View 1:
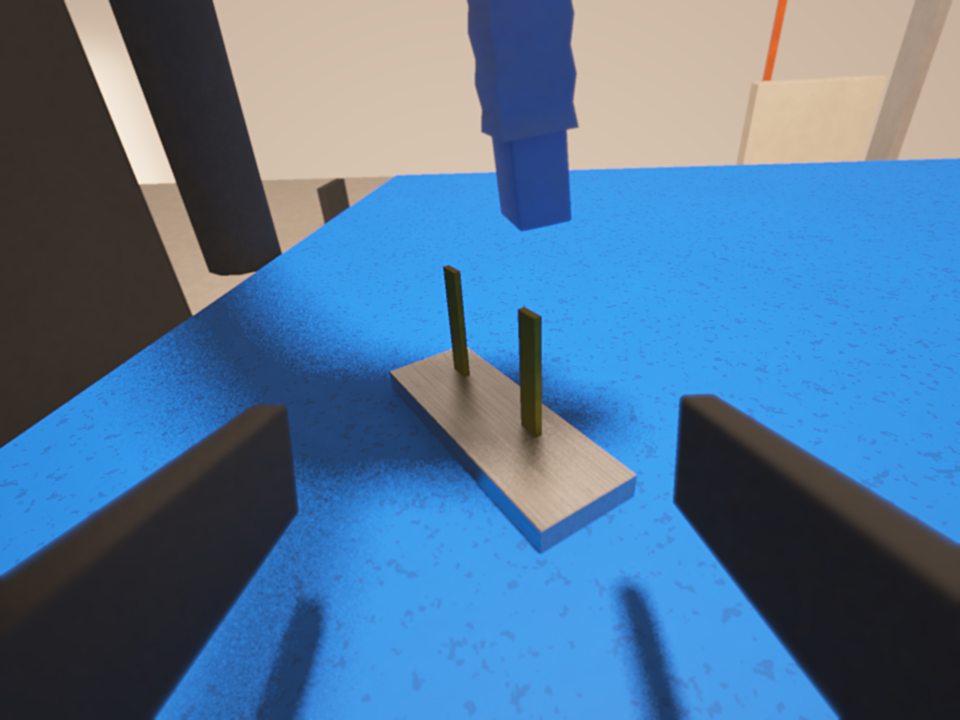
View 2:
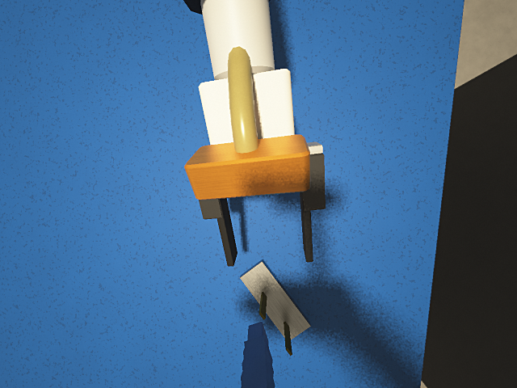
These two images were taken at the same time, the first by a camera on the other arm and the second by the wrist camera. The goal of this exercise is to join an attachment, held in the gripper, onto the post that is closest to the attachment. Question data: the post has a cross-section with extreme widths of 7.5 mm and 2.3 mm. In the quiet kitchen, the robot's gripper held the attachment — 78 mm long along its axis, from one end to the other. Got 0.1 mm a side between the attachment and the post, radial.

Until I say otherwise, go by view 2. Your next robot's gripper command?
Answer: Tilt the attachment's rear end 4 deg to the left, pivoting on its leading end. Twist it 19 deg anticlockwise, as seen from its rear end. Shift the attachment 1.8 mm to the right and 1.2 mm further from the camera. Then push it straight on.
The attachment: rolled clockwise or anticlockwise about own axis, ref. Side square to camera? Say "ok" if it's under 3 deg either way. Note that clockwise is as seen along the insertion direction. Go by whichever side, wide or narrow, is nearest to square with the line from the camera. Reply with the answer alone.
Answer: anticlockwise
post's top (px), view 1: (529, 312)
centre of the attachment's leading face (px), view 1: (534, 217)
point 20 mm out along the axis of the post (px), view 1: (528, 237)
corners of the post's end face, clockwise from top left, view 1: (517, 308), (524, 306), (541, 316), (534, 318)
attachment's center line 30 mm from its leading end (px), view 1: (521, 69)
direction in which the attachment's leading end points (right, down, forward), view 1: [0.14, 0.84, 0.53]
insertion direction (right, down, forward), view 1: [0.06, 0.85, 0.53]
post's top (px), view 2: (262, 316)
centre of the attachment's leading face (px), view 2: (258, 333)
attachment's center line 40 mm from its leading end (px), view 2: (258, 377)
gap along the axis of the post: 25.2 mm
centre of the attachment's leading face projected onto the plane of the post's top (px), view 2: (260, 314)
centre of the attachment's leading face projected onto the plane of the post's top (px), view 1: (535, 314)
